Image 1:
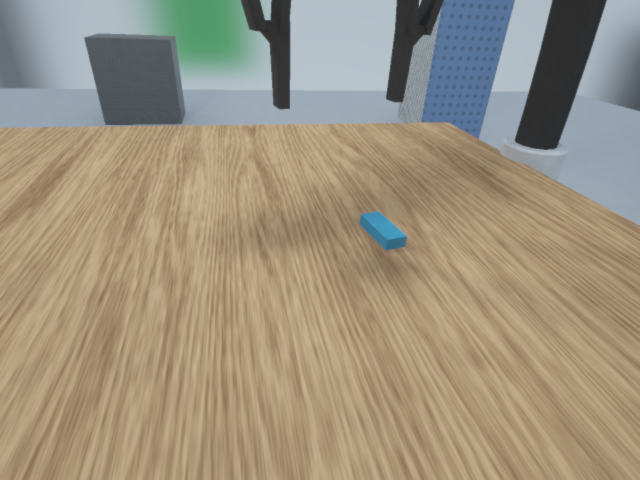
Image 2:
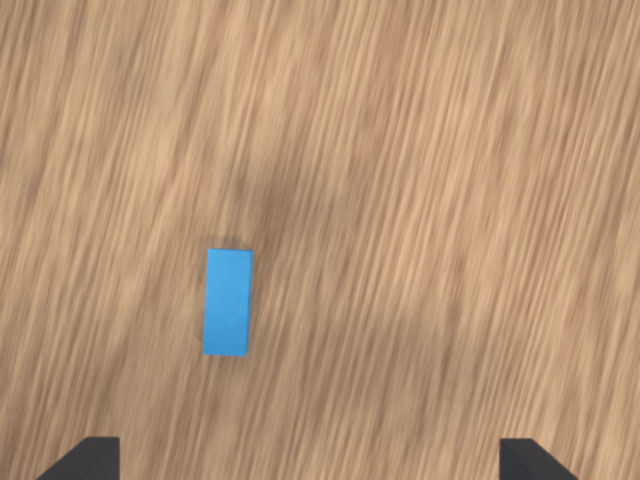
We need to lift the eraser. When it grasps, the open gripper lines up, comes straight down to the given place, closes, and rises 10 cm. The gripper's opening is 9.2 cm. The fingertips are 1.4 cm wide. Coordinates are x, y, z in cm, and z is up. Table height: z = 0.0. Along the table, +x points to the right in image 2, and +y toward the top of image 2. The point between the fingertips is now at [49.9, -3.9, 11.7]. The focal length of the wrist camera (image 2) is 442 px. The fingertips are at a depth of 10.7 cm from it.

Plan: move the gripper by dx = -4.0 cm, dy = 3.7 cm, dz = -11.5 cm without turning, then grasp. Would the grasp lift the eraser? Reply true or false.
true

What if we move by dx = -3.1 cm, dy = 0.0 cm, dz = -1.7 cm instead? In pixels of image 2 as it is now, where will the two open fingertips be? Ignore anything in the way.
[35, 433] and [364, 434]

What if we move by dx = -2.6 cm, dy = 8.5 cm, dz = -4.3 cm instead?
[94, 143] and [371, 147]
